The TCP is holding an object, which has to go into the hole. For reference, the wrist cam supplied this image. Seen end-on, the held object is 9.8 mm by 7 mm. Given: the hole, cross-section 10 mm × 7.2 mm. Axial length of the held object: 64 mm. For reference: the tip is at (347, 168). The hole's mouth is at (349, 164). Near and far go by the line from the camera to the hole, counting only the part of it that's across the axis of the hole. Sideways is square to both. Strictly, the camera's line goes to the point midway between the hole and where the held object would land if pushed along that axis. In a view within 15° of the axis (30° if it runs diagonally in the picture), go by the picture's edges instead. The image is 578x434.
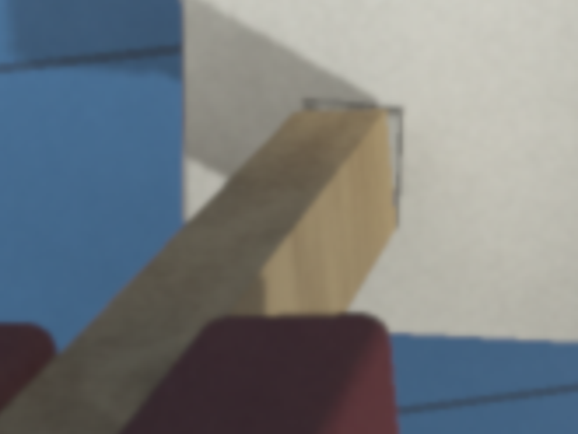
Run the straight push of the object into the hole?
Not yet. Tilt the object's tail end 7° right and 4° farther from the camera, pivoting on its tip. Turn it 8° clockwise, as seen from its tail end. Then push it straight in.
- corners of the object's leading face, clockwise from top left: (302, 115), (382, 113), (391, 220), (313, 222)
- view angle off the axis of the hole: 25°
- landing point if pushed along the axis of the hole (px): (349, 164)
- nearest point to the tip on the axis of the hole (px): (347, 169)
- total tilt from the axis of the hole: 8°
